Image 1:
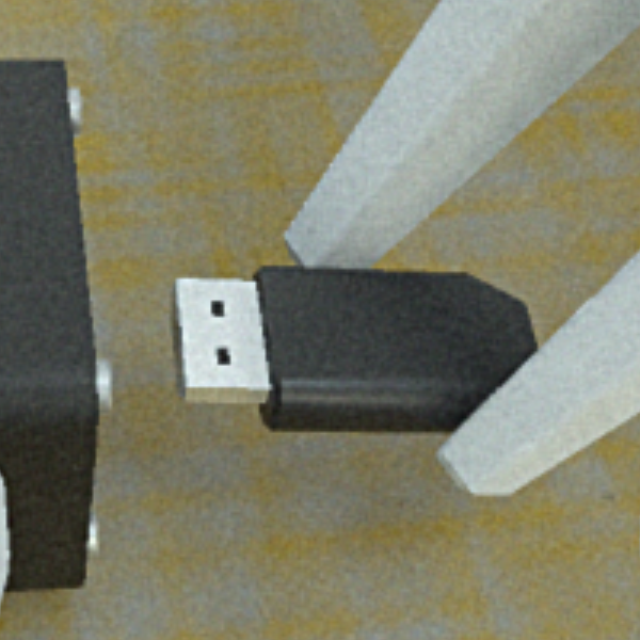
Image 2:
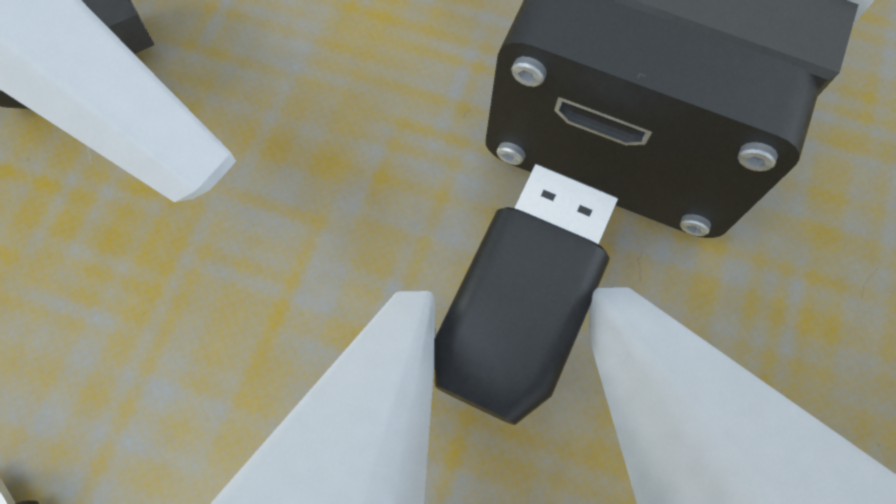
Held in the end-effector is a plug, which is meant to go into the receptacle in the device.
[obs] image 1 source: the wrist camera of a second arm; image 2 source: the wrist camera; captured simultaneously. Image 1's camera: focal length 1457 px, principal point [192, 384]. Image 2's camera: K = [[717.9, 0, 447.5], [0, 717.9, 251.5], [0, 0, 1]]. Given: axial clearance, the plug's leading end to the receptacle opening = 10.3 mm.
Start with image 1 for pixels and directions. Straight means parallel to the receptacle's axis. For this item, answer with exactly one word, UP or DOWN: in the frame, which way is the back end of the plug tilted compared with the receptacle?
DOWN
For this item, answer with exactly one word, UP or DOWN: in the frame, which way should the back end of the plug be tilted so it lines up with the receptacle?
UP
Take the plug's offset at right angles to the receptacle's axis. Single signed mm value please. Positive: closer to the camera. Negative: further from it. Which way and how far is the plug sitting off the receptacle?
-2.6
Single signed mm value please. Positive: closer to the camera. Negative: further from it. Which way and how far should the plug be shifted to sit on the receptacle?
2.6
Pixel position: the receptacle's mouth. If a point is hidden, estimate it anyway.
[78, 326]
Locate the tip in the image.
[176, 344]
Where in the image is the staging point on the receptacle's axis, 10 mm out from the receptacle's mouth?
[176, 323]
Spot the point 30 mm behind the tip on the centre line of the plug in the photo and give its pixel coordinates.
[450, 351]
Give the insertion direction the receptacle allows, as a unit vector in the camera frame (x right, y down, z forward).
[-0.99, 0.04, -0.15]
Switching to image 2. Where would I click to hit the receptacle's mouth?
[600, 124]
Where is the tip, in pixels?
[574, 185]
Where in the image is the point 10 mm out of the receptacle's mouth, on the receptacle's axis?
[580, 175]
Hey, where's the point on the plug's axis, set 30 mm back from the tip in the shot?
[498, 352]
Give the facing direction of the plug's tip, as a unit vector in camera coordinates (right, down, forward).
[0.43, -0.86, 0.27]
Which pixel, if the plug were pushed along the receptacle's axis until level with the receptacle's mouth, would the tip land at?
[595, 134]
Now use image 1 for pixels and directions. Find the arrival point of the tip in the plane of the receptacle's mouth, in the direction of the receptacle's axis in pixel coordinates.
[77, 347]
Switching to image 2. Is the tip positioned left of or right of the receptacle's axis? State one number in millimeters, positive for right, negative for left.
-0.1
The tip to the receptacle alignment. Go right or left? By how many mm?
Right, 0.1 mm
